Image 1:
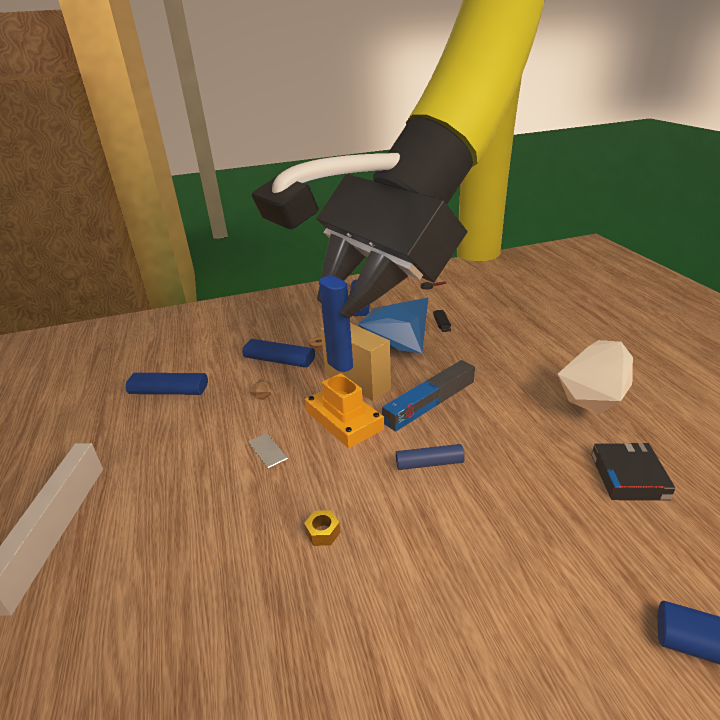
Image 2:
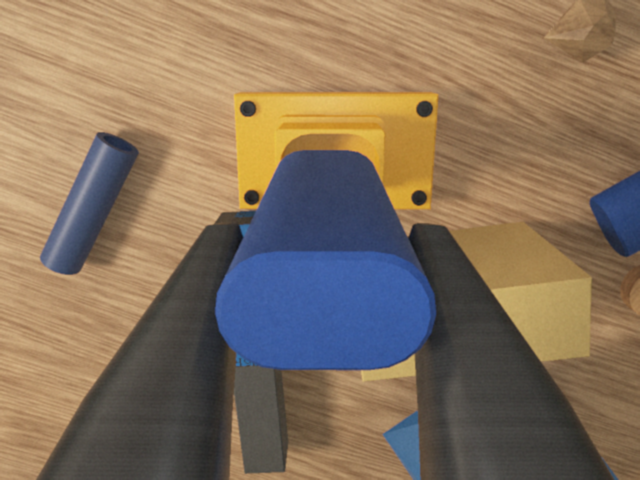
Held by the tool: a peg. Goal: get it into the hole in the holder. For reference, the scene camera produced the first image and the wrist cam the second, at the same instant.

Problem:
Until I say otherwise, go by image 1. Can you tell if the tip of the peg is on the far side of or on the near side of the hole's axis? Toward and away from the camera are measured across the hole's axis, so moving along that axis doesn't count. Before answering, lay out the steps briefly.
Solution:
Leading end at [340, 364], hole at [341, 385]
Gap along the axis ≈ 26.2 mm
Pushed straight in, it lands at [342, 385]
Its miss has a component of 0.7 px to the near side
Scale that way ≈ 0.56 px/mm
Offset = 0.7 / 0.56 = 1.2 mm
Answer: near side
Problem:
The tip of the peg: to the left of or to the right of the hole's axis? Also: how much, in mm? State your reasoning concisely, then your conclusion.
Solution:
Leading end at [340, 364], hole at [341, 385]
Gap along the axis ≈ 26.2 mm
Pushed straight in, it lands at [342, 385]
Its miss has a component of 0.4 px right
Scale that way ≈ 0.97 px/mm
Offset = 0.4 / 0.97 = 0.4 mm
Answer: right, 0.4 mm
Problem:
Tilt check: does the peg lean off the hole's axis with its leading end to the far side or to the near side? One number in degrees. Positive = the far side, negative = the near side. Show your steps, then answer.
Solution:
If it were straight, the peg would be seen about 57° from end-on
It's seen about 57° from end-on
Its rear end leans 57 - 57 = 0°
Answer: 0
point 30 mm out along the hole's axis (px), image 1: [339, 360]
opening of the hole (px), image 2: [329, 165]
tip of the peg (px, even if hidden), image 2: [325, 180]
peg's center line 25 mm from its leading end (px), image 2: [325, 200]
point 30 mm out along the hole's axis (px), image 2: [330, 184]
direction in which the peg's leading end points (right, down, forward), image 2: [0.01, -0.32, 0.95]
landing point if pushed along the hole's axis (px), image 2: [326, 164]
